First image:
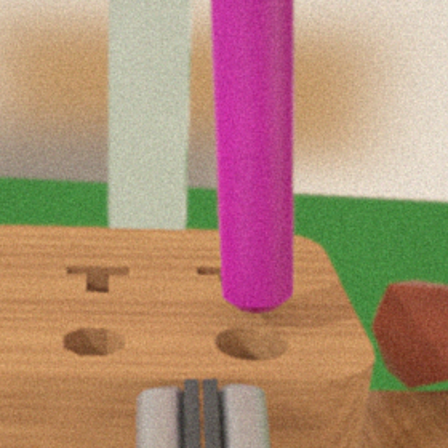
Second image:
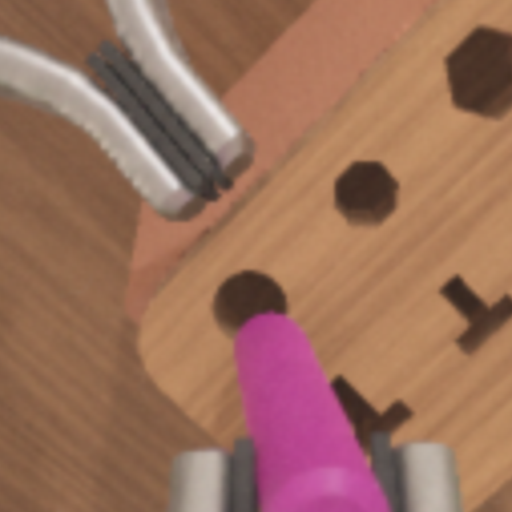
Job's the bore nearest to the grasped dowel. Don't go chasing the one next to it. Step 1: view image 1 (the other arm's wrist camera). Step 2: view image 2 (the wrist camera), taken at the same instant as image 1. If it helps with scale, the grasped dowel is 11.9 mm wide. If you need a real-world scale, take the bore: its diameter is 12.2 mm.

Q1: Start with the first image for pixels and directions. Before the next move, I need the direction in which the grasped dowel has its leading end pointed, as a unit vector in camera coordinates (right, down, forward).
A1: [0.05, 0.85, 0.53]

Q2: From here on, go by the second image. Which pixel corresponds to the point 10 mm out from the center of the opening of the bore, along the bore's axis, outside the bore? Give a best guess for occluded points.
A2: (247,322)

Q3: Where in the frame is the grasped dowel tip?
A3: (270,348)

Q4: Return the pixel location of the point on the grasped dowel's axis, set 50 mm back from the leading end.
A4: (297,430)

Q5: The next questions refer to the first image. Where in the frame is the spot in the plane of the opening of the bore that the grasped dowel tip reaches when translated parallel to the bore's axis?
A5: (255,326)

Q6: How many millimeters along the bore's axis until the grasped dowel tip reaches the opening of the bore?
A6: 4 mm

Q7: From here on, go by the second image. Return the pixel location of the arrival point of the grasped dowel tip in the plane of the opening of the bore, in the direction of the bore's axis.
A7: (270,341)

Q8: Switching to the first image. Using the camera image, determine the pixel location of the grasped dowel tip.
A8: (257,303)

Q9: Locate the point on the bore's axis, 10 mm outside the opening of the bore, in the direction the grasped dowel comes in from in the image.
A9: (256,286)

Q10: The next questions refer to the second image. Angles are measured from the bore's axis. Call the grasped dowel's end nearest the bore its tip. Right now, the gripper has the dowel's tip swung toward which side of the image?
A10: Left

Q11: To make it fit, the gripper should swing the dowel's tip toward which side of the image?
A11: Right

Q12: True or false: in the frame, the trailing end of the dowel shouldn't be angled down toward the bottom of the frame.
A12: False

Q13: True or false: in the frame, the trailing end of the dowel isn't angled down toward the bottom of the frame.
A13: True

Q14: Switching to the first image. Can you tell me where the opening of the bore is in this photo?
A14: (251,343)

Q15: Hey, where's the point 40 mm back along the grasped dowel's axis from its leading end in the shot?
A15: (253,47)

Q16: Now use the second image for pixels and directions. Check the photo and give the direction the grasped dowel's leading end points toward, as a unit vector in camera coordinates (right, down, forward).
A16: [-0.10, -0.32, 0.94]

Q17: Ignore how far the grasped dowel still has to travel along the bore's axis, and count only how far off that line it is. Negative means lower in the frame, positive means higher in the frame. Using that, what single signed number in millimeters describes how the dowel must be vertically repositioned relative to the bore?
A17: +6 mm

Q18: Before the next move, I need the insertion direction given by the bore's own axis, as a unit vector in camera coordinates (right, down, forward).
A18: [-0.02, -0.37, 0.93]

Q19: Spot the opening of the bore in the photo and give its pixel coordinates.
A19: (250,308)

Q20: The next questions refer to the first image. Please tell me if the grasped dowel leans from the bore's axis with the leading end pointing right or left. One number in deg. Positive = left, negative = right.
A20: -6

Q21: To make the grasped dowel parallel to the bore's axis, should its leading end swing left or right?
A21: left
